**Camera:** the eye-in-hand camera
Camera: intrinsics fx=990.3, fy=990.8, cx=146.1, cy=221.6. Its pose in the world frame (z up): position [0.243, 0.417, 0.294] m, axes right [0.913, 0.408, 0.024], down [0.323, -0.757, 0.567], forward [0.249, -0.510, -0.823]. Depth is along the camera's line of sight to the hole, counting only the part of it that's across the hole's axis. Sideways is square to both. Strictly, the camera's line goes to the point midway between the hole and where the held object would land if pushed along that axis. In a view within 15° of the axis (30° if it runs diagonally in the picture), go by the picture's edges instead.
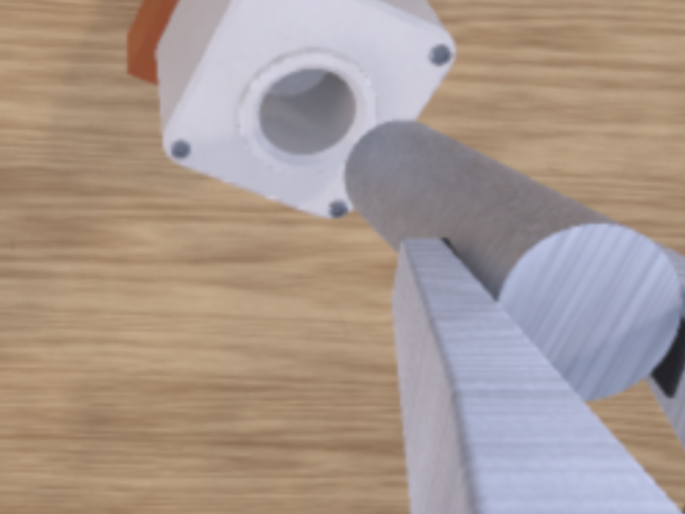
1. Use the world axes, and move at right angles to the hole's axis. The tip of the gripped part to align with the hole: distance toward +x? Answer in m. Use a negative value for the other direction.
-0.012
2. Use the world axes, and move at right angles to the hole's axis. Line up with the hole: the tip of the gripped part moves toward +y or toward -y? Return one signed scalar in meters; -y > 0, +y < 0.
+0.009
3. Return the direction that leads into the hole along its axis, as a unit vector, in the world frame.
[0.00, 0.00, -1.00]
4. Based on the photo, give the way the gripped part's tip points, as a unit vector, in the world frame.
[0.15, -0.32, -0.94]
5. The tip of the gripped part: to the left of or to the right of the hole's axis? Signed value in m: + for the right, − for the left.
+0.014
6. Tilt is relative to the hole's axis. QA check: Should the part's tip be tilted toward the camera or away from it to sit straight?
The tip should be tilted 19° toward the camera.
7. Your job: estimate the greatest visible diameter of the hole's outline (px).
100 px
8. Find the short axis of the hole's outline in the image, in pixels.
84 px
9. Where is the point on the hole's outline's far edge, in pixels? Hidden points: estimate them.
(324, 155)
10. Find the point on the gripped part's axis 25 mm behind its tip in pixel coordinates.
(433, 199)
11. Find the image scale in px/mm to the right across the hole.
4.1
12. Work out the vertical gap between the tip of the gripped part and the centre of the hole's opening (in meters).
0.033 m
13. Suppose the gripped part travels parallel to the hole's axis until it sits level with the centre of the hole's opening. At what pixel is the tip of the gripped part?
(367, 103)
